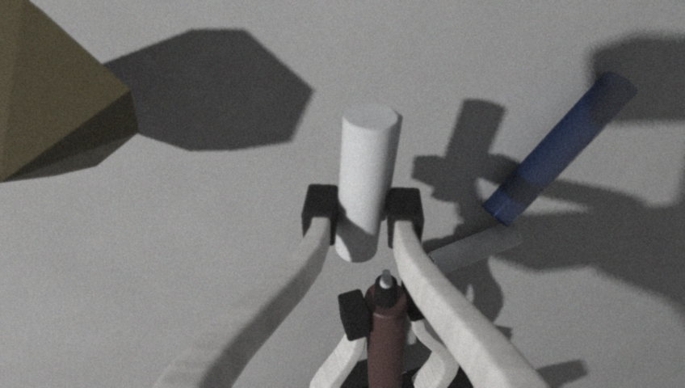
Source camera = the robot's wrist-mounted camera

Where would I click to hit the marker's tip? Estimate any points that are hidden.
[386, 272]
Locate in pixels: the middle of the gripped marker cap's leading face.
[356, 247]
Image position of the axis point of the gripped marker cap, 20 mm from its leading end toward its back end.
[361, 202]
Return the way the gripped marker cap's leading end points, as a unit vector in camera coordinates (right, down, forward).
[-0.05, 0.77, 0.64]
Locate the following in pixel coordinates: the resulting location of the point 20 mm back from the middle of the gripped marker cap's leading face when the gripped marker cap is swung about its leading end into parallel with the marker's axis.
[353, 204]
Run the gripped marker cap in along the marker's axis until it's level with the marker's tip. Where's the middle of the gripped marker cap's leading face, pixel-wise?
[357, 272]
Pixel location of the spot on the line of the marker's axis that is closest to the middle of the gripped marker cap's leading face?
[386, 246]
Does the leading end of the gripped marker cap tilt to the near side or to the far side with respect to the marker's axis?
near side
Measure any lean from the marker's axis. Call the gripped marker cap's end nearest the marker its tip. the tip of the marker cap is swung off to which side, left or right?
left
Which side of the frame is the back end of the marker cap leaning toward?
Right
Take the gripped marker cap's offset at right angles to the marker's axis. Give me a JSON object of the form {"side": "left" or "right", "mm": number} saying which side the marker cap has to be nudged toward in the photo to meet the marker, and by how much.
{"side": "right", "mm": 10.2}
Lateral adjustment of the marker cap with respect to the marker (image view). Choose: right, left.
Right
